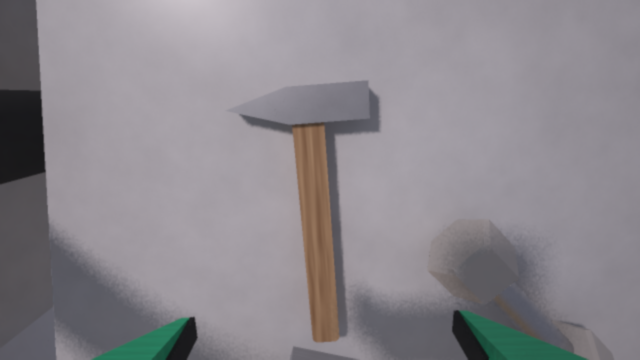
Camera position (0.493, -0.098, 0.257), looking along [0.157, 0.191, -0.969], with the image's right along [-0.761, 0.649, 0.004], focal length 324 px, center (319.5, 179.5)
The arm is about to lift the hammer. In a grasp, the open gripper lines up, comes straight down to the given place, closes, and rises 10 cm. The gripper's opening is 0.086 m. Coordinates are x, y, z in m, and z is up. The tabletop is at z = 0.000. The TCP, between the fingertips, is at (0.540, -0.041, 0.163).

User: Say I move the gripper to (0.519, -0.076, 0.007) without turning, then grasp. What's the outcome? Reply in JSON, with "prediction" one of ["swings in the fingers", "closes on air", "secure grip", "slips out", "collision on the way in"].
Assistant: {"prediction": "secure grip"}

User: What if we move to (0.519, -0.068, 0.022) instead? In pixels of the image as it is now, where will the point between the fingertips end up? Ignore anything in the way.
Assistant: (319, 153)

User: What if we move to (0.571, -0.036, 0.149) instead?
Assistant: (272, 351)

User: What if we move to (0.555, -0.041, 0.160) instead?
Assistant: (291, 342)

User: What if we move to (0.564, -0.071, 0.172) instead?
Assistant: (198, 323)
